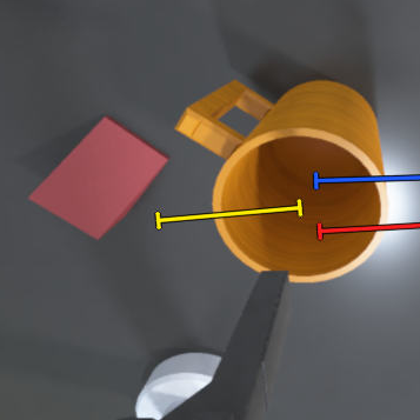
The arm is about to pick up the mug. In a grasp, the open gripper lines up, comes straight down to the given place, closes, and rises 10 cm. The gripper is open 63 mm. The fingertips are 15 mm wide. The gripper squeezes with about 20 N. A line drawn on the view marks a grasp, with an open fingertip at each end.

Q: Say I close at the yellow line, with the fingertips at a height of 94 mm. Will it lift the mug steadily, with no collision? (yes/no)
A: yes
